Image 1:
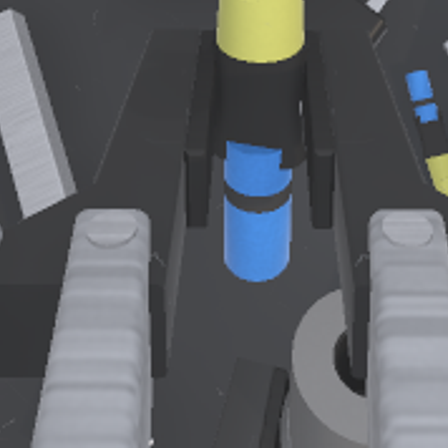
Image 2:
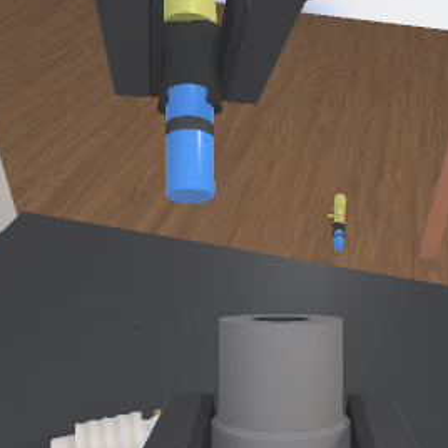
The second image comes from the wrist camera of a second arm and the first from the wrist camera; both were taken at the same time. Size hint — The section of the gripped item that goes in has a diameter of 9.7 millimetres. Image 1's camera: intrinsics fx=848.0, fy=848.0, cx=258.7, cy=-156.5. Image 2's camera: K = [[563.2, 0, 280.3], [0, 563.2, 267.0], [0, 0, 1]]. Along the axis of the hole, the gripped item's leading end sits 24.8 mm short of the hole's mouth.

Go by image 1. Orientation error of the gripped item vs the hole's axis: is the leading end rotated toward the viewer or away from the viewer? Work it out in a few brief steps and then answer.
If it were straight, the gripped item would be seen about 36° from end-on
It's seen about 46° from end-on
Its back end leans 46 - 36 = 10° away from the viewer, so its leading end points toward the viewer
Answer: toward
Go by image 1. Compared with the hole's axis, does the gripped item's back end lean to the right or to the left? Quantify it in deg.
left, 1 deg
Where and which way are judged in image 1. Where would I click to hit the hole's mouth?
(371, 359)
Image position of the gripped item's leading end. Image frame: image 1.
(256, 256)
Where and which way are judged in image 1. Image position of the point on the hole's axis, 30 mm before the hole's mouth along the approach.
(385, 235)
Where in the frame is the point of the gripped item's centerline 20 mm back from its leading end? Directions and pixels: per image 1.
(258, 142)
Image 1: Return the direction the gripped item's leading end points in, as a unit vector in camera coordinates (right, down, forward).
[-0.01, 0.95, 0.31]
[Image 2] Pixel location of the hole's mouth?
(280, 318)
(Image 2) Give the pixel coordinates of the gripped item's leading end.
(190, 196)
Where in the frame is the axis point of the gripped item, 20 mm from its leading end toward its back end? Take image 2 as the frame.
(189, 103)
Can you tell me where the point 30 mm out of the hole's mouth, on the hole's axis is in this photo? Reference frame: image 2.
(280, 173)
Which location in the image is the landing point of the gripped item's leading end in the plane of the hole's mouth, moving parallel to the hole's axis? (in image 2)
(189, 320)
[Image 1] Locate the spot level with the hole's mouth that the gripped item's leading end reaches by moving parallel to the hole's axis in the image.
(255, 356)
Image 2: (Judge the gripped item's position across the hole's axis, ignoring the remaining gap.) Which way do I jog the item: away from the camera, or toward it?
away
